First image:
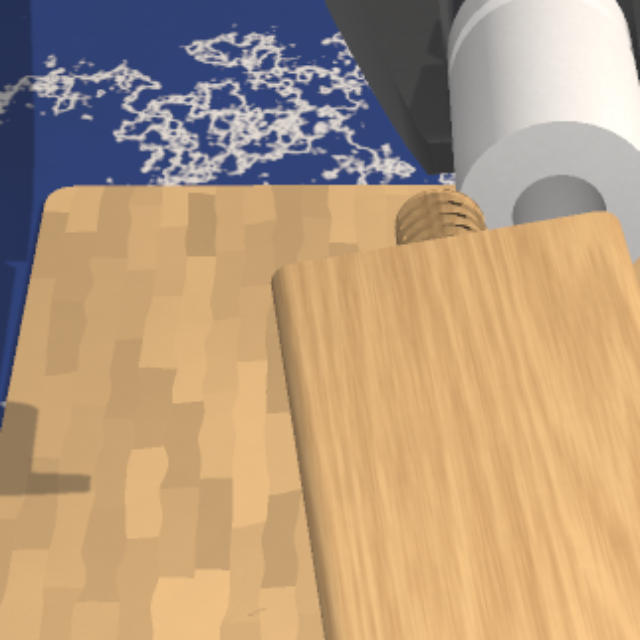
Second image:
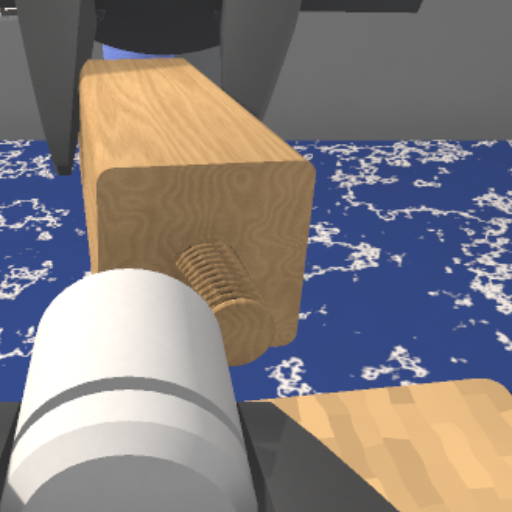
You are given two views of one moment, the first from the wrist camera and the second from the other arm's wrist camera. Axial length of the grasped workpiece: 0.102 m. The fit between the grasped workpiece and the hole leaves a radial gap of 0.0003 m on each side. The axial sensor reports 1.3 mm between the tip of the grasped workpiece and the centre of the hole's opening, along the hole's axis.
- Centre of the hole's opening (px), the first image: (559, 217)
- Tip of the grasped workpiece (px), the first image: (439, 225)
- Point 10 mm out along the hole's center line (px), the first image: (567, 285)
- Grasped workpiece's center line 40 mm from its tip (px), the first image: (508, 541)
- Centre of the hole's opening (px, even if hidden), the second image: (128, 350)
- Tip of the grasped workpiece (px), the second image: (237, 335)
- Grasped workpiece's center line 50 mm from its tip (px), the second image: (167, 187)
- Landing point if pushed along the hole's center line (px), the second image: (238, 341)
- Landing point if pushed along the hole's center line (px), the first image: (438, 216)
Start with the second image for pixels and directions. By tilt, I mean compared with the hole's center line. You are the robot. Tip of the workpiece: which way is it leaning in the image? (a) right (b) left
a
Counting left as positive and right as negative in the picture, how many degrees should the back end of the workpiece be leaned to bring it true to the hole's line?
-7°
